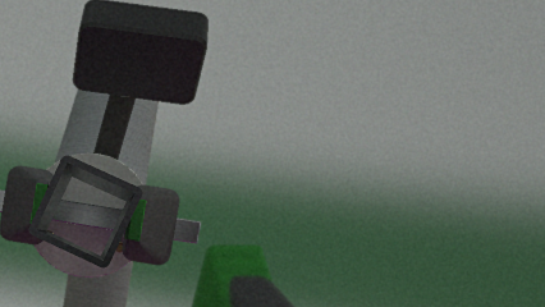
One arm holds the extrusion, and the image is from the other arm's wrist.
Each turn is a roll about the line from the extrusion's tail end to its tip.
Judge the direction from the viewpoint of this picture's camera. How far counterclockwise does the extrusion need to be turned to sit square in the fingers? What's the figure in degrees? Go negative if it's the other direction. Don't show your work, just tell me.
15.7
